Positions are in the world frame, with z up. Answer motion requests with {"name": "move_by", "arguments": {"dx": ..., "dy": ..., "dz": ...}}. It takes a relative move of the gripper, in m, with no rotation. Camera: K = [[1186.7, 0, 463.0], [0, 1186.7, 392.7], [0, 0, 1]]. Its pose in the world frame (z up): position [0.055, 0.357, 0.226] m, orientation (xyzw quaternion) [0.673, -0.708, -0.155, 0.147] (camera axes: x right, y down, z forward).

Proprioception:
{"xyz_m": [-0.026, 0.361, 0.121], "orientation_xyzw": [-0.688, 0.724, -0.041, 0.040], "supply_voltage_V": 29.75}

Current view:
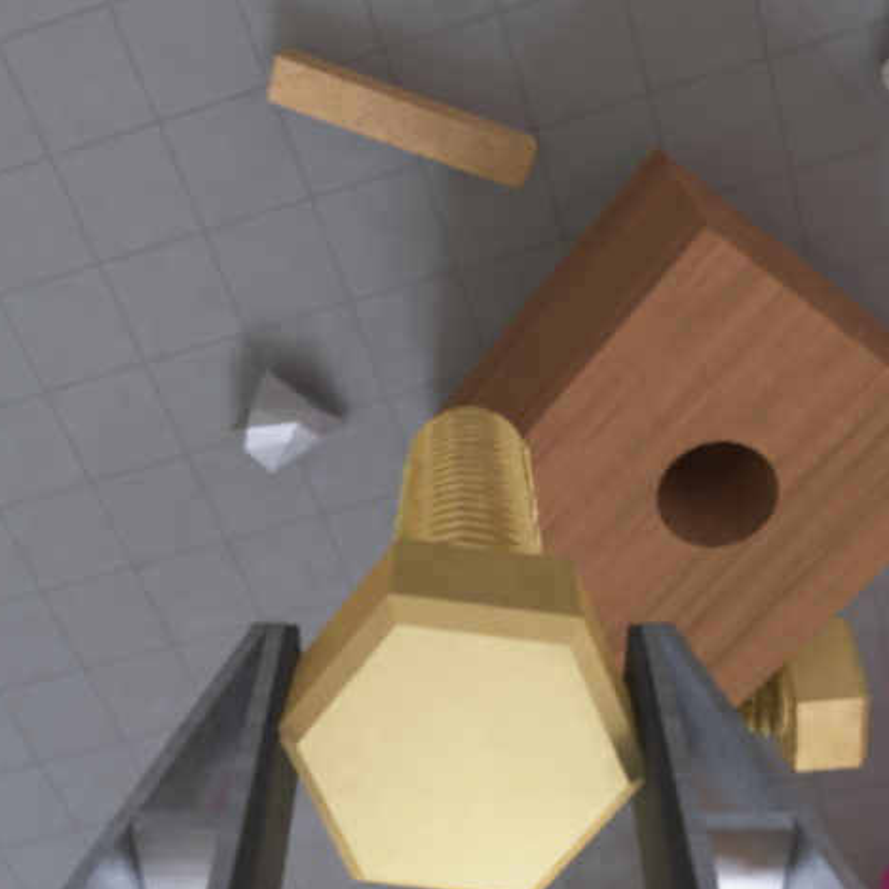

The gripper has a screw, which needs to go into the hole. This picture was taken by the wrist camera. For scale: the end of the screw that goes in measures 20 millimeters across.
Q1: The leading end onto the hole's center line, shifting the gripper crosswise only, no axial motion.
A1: {"name": "move_by", "arguments": {"dx": -0.010, "dy": -0.041, "dz": 0.000}}

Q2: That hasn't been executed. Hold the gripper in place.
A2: {"name": "move_by", "arguments": {"dx": 0.000, "dy": 0.000, "dz": 0.000}}
